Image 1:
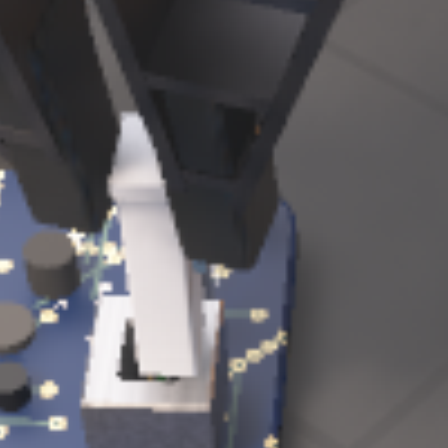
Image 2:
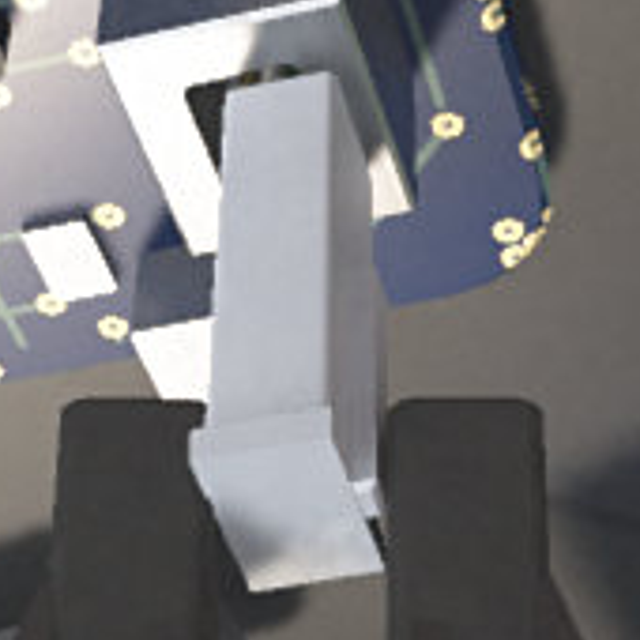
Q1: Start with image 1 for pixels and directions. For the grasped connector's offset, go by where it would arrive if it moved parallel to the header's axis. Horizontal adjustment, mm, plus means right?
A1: -2.2 mm
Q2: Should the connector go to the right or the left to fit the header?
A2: It should go to the left.
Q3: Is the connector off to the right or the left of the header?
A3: It's off to the right.
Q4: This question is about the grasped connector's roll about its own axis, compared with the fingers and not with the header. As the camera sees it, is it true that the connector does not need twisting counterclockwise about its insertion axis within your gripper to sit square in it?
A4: Yes
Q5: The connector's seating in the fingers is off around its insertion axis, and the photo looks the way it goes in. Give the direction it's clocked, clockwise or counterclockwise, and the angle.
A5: counterclockwise, 15°
